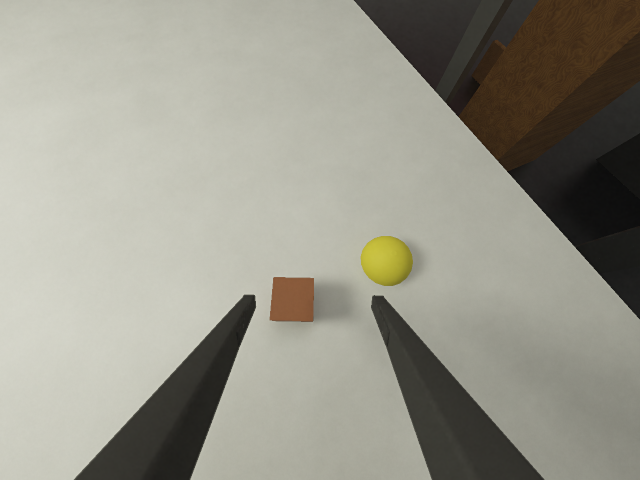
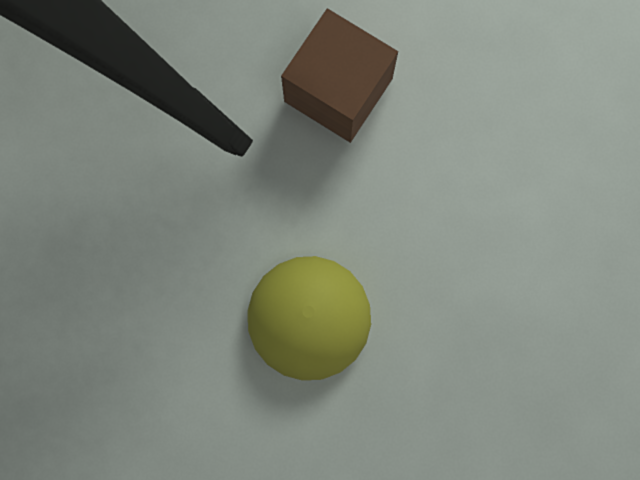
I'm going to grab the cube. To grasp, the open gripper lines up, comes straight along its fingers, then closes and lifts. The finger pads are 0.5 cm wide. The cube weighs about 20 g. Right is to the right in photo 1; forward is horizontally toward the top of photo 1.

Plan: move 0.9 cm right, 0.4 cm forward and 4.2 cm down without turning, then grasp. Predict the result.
A finger hits the cube on the way in.
